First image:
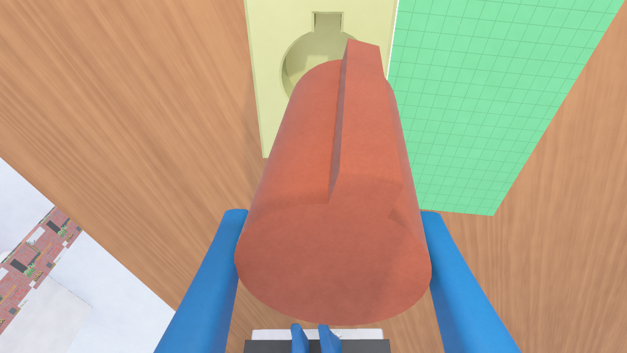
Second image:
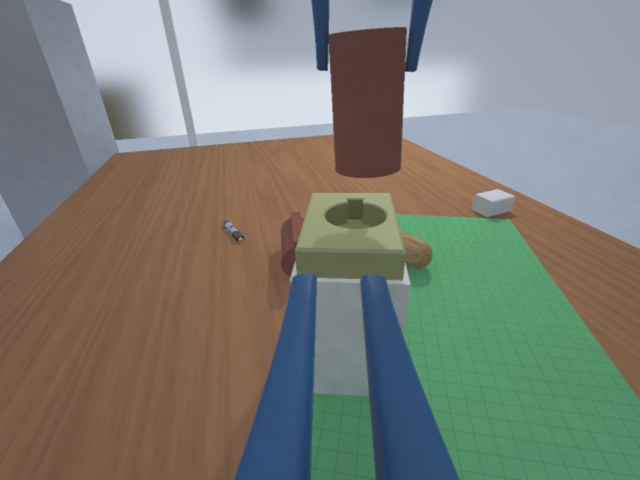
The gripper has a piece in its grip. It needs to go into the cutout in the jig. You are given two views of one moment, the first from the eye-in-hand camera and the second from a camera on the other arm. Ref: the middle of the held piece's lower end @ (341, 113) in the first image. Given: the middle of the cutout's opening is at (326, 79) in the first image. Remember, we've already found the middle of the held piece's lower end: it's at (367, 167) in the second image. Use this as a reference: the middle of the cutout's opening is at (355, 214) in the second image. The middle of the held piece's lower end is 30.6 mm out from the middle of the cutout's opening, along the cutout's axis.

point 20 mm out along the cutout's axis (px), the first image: (324, 99)
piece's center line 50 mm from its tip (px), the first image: (334, 207)
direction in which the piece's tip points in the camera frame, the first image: [0.10, -0.62, 0.78]
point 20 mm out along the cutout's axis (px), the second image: (356, 184)
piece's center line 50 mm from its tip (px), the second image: (367, 75)
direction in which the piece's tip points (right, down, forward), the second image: [0.07, 0.88, 0.47]
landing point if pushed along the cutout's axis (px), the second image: (365, 214)
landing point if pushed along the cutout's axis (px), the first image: (341, 79)

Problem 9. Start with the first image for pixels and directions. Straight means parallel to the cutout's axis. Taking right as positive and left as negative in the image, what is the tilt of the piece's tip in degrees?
3°

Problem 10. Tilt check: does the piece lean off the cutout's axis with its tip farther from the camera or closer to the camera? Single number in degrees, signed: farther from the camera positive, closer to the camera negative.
1

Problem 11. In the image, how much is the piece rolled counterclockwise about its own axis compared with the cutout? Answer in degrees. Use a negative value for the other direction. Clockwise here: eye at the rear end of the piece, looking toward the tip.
-12

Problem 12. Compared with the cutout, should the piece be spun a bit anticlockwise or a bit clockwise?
anticlockwise

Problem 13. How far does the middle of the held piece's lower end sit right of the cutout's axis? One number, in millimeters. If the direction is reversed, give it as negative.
7

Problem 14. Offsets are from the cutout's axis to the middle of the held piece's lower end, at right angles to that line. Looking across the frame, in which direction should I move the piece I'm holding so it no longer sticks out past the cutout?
To the left.

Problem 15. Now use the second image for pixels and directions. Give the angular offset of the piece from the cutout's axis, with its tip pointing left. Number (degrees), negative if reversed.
-3

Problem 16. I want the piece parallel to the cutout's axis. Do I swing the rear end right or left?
right
